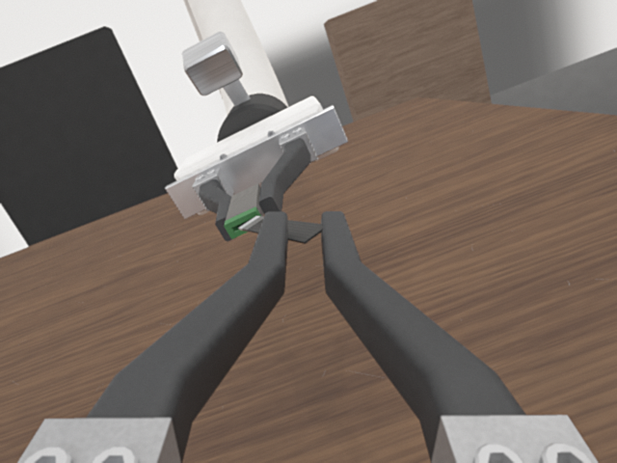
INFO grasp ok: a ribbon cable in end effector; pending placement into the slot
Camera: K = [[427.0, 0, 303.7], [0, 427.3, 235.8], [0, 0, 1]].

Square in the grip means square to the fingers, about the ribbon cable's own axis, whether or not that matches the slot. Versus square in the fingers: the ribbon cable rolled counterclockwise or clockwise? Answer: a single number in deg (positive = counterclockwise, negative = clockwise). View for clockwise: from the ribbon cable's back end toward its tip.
31
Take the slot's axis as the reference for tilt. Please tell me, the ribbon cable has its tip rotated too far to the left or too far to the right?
Too far to the left.
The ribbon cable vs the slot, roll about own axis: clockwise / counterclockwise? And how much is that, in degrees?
1° counterclockwise
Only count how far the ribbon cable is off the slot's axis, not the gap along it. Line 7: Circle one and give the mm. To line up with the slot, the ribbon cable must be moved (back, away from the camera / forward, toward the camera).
Back, away from the camera, 4.2 mm
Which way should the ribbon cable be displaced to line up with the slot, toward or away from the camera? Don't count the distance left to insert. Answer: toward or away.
away
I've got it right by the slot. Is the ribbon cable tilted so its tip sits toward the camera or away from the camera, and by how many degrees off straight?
Tip away from the camera, 23°
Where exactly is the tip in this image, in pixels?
(248, 222)
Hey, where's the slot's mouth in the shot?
(243, 225)
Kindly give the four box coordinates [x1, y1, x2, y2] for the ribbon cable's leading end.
[238, 215, 258, 230]
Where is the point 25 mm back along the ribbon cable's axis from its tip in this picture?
(272, 226)
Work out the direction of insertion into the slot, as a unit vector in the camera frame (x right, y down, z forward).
[-0.07, -0.41, 0.91]
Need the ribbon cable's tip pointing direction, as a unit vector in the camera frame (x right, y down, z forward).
[-0.45, -0.08, 0.89]
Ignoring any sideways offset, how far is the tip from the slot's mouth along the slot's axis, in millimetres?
6.8 mm
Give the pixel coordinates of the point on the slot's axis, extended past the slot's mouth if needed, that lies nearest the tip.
(242, 231)
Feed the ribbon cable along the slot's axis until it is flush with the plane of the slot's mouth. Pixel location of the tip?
(249, 216)
